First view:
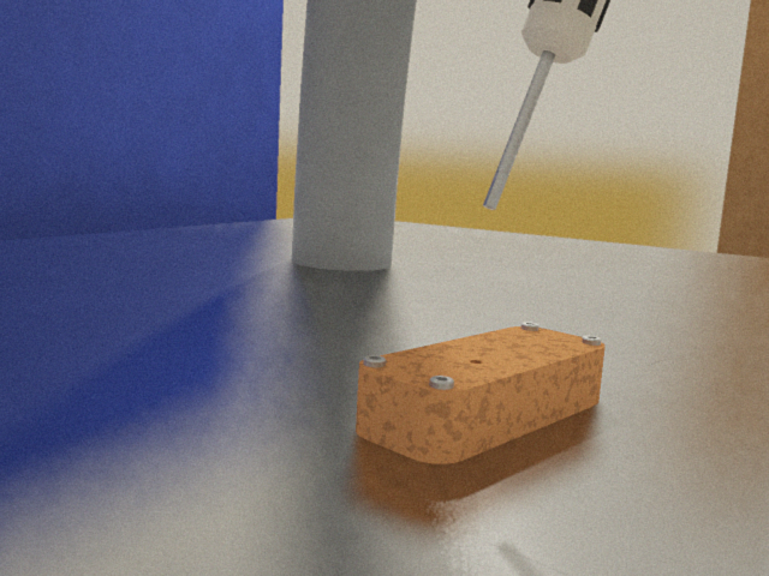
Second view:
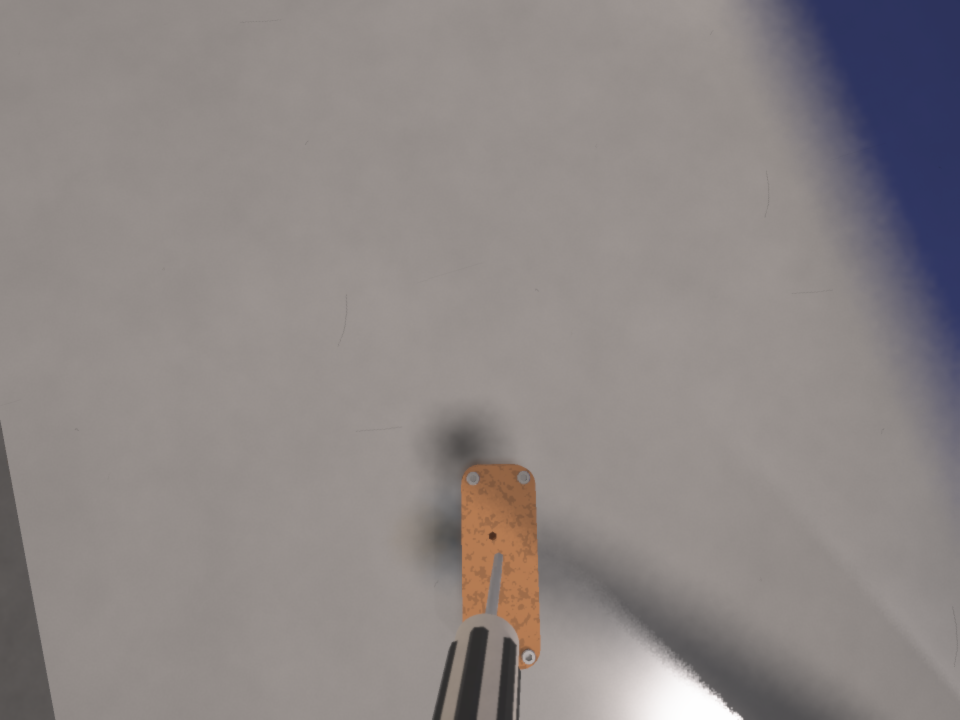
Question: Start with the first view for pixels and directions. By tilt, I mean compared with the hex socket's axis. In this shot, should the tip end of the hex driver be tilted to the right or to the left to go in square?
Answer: It should be tilted to the right.
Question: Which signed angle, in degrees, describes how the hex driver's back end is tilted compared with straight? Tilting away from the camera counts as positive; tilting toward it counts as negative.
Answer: +10°
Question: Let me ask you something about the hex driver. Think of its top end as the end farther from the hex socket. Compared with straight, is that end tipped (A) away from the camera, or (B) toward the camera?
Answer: A
